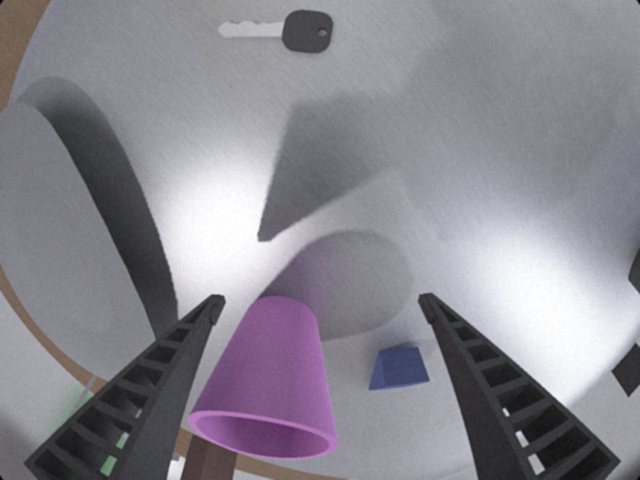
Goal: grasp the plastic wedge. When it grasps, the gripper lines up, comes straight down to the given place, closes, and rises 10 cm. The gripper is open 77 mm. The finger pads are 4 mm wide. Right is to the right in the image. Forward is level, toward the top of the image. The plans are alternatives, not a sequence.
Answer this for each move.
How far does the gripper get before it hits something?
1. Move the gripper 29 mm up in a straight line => All the way
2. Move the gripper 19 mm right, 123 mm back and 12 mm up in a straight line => About 12 mm
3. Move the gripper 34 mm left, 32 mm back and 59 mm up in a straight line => All the way
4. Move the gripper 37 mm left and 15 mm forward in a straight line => All the way
